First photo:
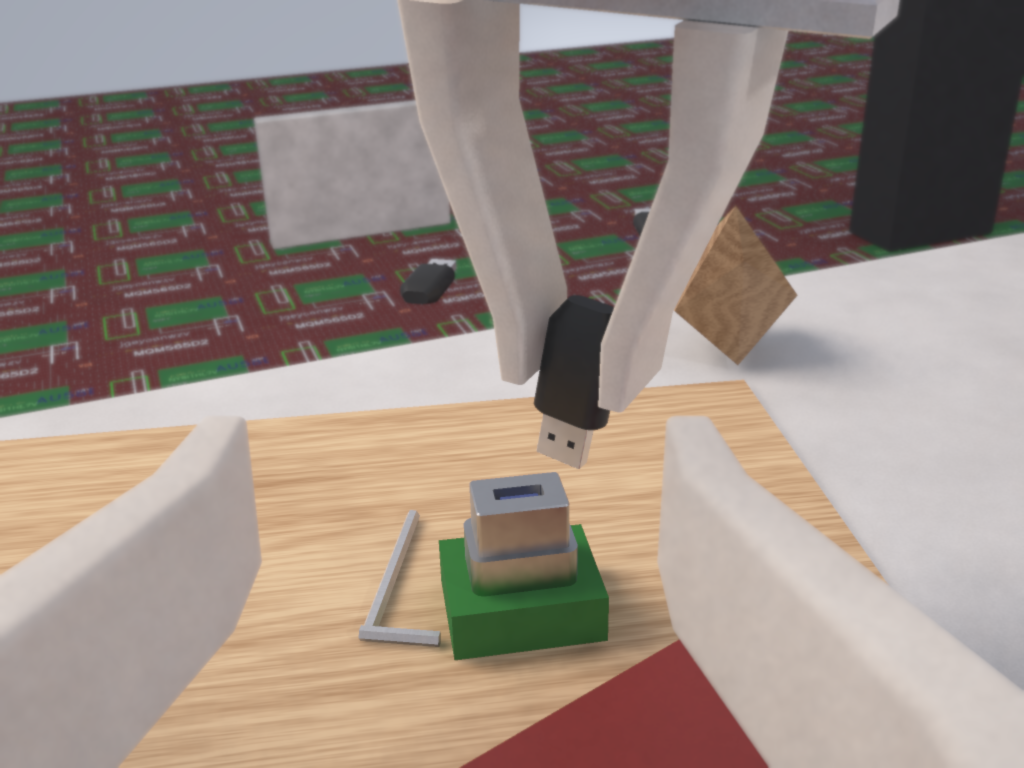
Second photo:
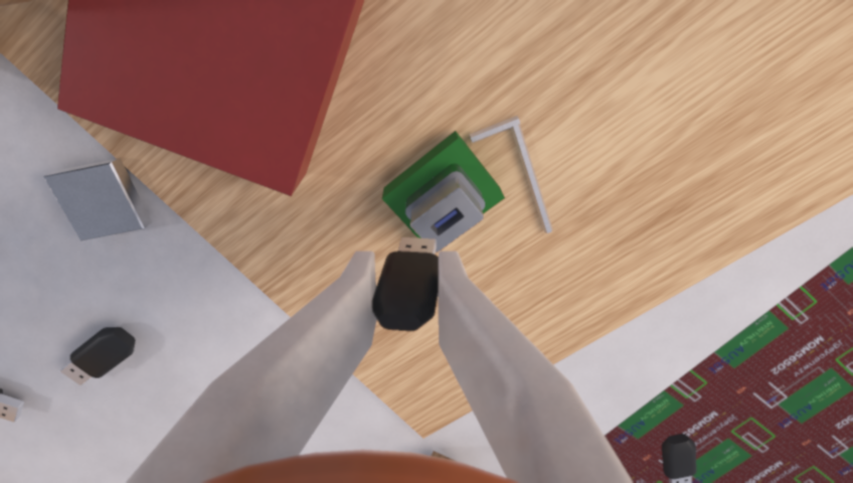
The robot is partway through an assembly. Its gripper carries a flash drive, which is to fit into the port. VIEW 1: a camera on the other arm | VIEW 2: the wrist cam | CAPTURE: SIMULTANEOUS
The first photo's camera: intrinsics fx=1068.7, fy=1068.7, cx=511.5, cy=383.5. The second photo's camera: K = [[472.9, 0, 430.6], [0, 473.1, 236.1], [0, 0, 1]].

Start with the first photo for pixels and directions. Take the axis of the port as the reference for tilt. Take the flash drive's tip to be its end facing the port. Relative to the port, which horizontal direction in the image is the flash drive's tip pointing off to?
Left

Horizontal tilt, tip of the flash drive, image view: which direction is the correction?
Right

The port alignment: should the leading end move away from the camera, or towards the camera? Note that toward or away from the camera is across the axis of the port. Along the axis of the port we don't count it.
away

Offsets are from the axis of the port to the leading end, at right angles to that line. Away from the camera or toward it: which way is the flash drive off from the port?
toward

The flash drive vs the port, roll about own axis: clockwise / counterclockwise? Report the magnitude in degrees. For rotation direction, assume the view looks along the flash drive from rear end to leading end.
clockwise, 39 deg

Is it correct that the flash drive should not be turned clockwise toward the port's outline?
Yes

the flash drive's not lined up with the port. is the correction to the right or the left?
to the left
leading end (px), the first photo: [561, 457]
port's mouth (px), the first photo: [518, 492]
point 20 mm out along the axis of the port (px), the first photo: [517, 423]
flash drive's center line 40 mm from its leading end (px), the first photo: [591, 307]
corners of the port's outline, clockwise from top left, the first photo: [492, 489], [541, 484], [545, 495], [495, 500]
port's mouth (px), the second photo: [447, 221]
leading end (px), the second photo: [418, 243]
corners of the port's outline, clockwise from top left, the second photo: [429, 226], [456, 206], [465, 216], [438, 236]
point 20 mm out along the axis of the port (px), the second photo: [451, 246]
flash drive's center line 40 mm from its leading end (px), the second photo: [399, 320]
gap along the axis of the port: 11.8 mm
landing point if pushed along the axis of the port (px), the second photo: [418, 229]
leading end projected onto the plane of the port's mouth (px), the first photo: [561, 497]

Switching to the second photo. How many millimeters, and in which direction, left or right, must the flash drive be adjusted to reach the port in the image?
10.8 mm, right

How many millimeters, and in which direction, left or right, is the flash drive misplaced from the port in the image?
10.8 mm, left
